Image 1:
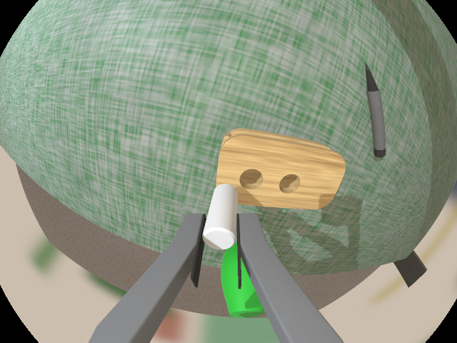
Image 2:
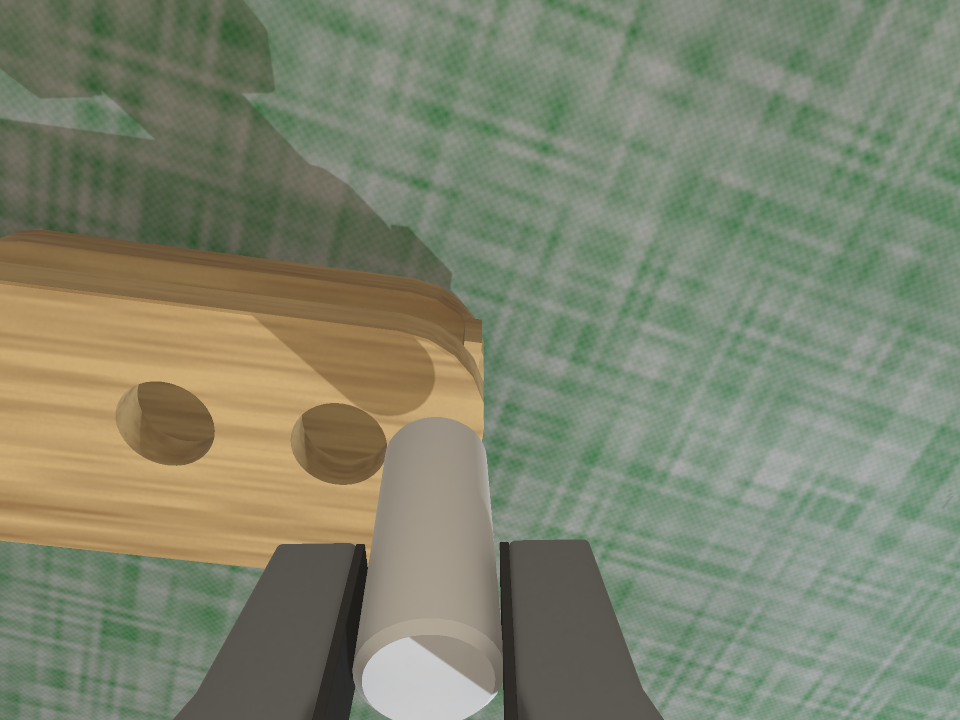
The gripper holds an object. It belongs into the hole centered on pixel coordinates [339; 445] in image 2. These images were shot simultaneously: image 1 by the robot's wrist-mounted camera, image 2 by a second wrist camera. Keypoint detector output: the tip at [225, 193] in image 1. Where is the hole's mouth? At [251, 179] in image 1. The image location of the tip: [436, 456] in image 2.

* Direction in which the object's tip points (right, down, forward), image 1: [0.05, -0.42, 0.91]
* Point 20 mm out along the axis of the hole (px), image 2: [311, 521]
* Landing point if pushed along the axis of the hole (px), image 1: [226, 185]
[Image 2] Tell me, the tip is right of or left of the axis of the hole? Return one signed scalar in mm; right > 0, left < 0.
15
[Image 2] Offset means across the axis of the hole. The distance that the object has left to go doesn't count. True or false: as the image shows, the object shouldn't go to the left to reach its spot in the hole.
False
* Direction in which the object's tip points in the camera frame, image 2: [-0.04, -0.44, 0.90]
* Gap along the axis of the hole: 10 mm
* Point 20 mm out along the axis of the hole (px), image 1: [254, 196]
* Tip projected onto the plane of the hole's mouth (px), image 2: [439, 422]
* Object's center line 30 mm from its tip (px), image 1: [220, 226]
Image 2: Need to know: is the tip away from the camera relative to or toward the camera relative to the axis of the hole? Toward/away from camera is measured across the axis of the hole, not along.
Toward
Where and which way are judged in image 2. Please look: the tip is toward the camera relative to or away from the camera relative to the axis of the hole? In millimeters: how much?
Toward, 9 mm
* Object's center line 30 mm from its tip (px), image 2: [431, 609]
